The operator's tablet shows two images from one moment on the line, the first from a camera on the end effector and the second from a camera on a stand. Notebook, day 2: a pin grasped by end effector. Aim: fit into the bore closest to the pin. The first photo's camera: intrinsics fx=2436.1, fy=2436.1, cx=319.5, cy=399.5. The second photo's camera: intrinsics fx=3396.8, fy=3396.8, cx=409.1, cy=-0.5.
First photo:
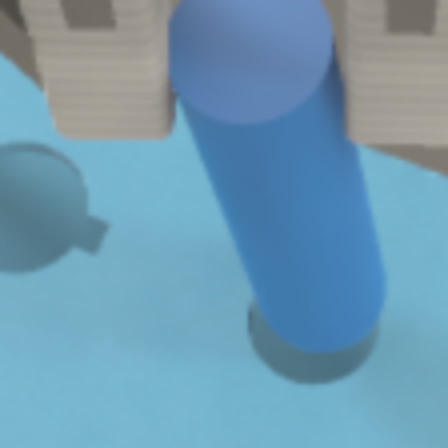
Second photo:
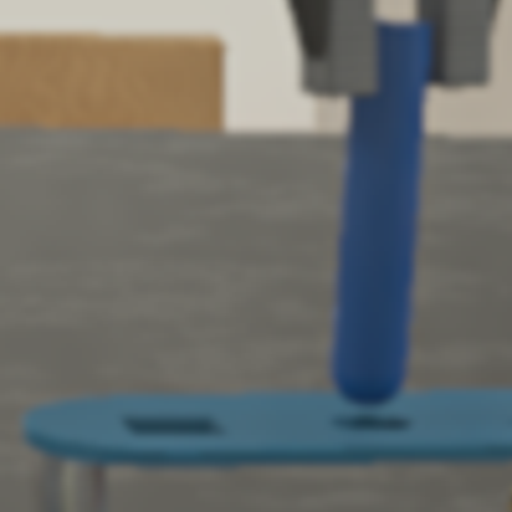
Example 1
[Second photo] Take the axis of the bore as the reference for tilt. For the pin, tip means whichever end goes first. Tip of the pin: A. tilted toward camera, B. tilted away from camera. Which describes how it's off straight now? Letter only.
A

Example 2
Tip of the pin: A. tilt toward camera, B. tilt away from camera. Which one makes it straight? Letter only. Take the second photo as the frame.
B

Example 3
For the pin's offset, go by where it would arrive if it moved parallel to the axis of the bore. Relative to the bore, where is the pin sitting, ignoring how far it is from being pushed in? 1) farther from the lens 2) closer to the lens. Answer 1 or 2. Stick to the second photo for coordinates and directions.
2

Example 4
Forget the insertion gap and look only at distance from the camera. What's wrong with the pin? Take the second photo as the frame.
Too close to the camera.
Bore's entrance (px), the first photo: (314, 320)
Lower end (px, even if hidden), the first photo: (327, 306)
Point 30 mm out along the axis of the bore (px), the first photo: (292, 178)
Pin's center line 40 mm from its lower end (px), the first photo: (264, 98)
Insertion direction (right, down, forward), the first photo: [0.04, 0.27, 0.96]
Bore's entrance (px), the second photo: (371, 423)
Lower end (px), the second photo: (366, 406)
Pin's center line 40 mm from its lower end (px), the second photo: (388, 84)
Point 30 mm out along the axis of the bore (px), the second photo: (377, 182)
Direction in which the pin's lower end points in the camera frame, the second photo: [-0.07, 1.00, 0.02]
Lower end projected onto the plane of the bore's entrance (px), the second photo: (365, 424)
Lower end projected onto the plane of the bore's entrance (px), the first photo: (328, 315)
